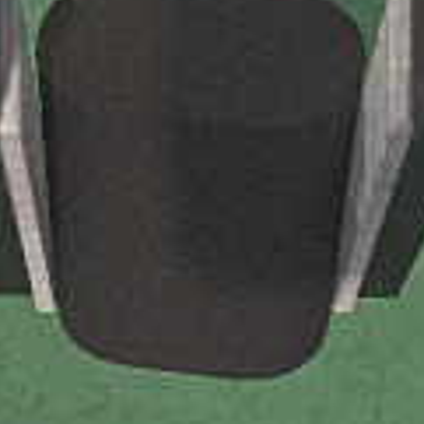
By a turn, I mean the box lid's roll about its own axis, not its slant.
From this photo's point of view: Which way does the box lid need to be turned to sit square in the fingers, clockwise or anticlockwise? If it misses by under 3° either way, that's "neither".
anticlockwise
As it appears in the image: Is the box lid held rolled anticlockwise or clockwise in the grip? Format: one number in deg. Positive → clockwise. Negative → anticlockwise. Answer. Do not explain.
10
